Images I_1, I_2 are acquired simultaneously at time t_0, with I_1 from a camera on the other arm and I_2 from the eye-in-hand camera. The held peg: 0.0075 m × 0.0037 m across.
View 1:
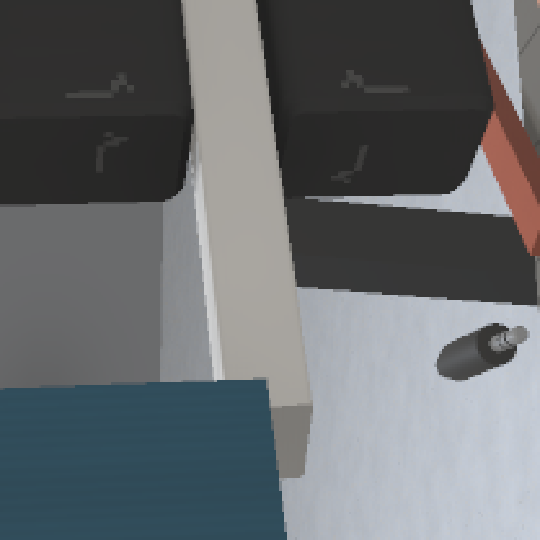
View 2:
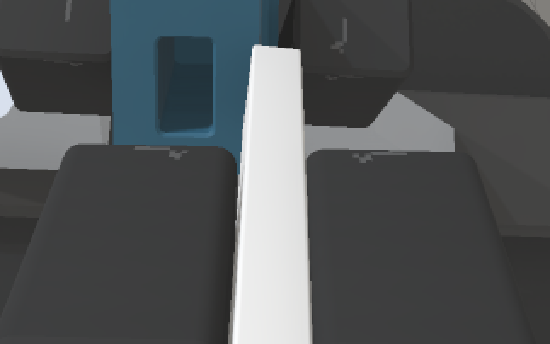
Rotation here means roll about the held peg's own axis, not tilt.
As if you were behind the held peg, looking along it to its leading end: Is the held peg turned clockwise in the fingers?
Yes

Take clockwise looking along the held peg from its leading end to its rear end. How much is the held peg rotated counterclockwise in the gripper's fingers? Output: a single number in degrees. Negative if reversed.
5

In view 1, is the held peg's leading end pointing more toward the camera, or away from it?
Toward

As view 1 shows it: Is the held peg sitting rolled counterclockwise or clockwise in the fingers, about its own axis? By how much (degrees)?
Counterclockwise, 5°

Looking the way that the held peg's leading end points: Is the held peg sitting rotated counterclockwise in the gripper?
No
